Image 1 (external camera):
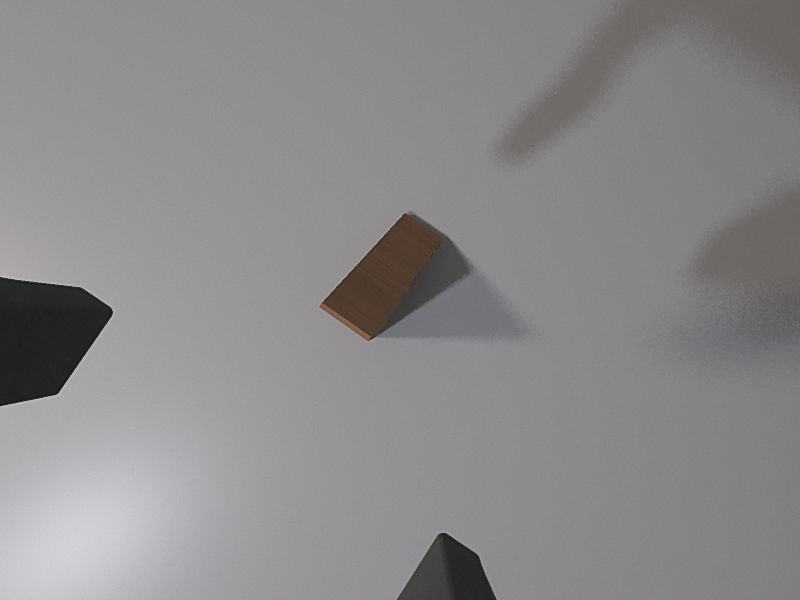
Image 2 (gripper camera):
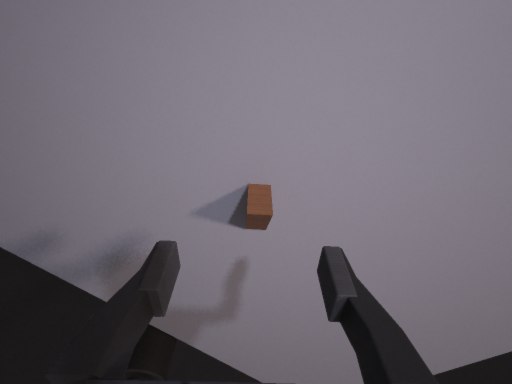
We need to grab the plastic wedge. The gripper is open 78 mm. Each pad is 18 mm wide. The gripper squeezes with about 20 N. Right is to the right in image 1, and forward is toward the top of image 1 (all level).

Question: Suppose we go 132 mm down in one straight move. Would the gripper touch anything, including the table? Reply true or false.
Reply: true
